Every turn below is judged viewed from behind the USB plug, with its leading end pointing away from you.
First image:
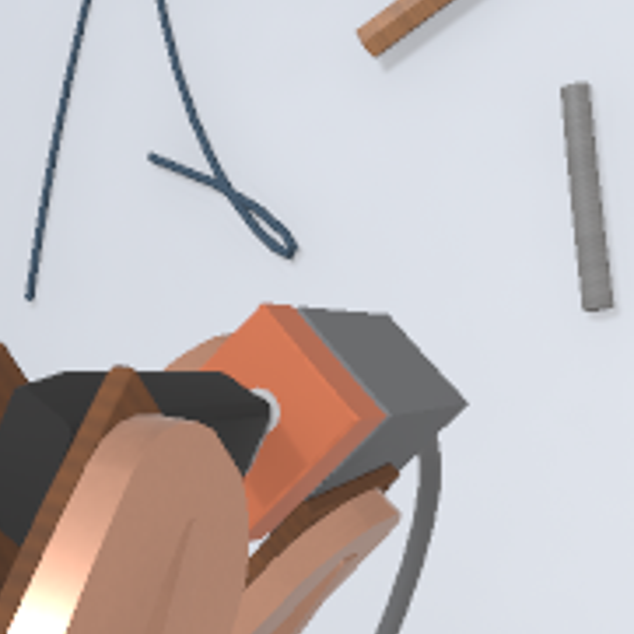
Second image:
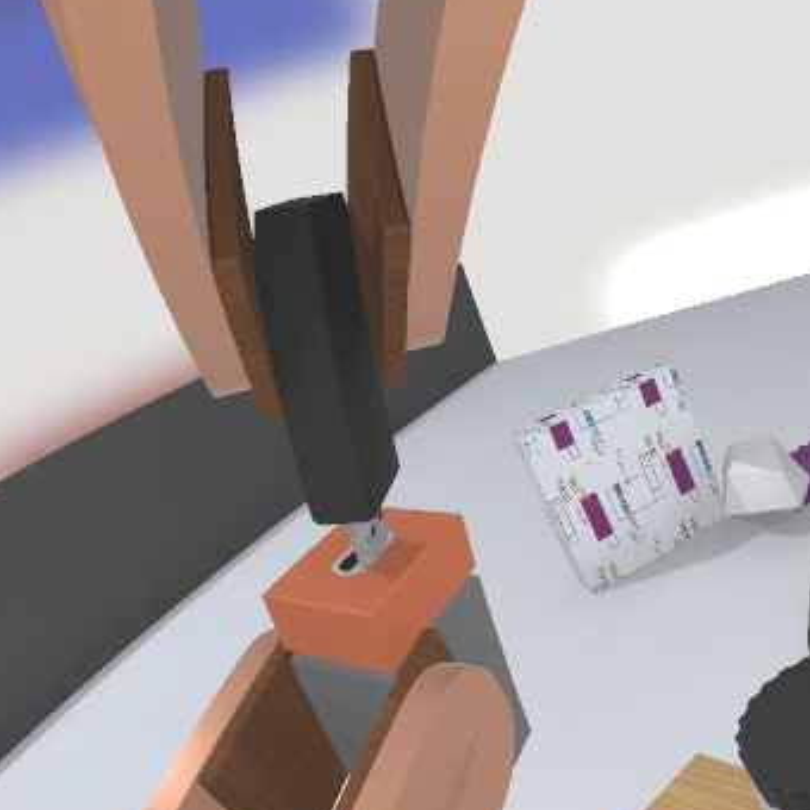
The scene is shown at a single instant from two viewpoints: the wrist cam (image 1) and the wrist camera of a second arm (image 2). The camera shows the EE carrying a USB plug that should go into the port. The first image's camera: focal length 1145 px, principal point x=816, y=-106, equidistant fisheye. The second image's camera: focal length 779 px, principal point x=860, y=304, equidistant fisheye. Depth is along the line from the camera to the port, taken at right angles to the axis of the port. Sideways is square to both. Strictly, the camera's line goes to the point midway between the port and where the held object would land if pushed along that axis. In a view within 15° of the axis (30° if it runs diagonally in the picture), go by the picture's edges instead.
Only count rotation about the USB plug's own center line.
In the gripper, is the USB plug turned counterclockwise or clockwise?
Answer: clockwise

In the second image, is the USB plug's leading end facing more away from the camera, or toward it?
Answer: away
